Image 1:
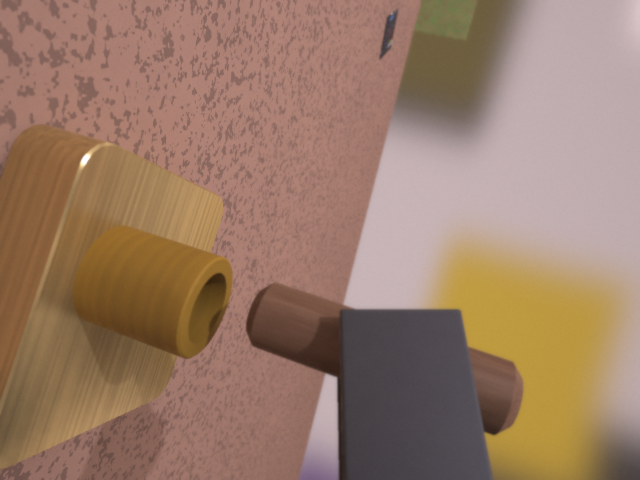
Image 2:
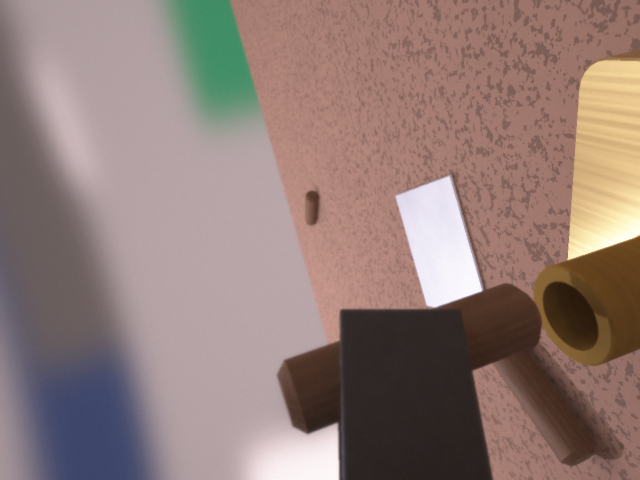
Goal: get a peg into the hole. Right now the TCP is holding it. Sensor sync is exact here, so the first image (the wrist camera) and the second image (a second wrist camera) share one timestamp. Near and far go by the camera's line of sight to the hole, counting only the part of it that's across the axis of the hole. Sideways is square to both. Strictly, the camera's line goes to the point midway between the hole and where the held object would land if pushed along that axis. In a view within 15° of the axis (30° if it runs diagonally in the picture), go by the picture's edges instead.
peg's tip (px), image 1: (256, 310)
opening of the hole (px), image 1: (208, 307)
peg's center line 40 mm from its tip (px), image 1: (461, 383)
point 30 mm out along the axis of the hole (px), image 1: (357, 360)
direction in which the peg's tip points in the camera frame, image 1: [-0.94, -0.29, 0.20]
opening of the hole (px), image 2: (568, 315)
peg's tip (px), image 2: (525, 312)
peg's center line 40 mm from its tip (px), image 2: (333, 382)
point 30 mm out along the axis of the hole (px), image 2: (432, 365)
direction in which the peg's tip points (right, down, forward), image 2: [0.94, -0.28, 0.20]
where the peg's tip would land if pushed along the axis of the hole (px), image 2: (561, 299)
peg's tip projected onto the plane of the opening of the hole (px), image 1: (217, 297)
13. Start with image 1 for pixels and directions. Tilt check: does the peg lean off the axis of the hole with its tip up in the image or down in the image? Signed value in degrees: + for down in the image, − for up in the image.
0
